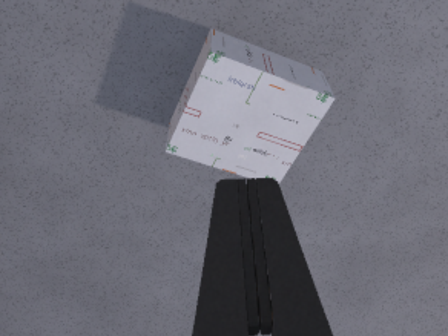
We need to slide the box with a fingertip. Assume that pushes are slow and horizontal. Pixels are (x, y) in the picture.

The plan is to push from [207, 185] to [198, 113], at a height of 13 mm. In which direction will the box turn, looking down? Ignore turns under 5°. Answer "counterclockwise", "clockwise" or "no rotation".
clockwise

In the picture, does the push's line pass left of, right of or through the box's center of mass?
Left of it

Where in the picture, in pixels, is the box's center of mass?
[245, 110]

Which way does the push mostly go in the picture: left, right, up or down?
up
